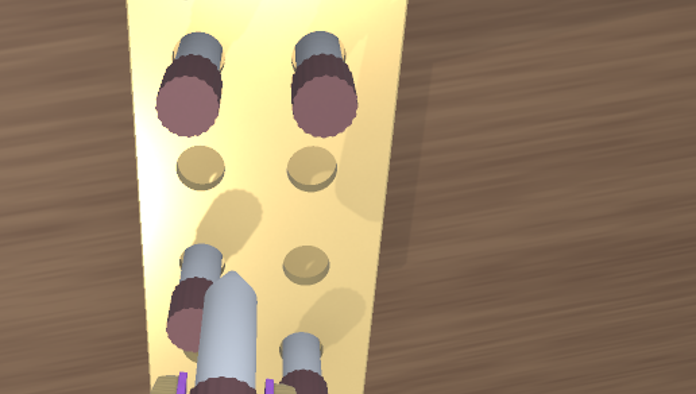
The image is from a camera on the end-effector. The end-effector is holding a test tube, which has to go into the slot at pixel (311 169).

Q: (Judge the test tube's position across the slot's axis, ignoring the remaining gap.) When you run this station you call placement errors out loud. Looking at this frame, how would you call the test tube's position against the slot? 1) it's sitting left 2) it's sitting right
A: 1

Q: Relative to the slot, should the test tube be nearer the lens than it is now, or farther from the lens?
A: Nearer

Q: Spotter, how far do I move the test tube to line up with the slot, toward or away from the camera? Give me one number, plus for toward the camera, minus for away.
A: +1.9 mm
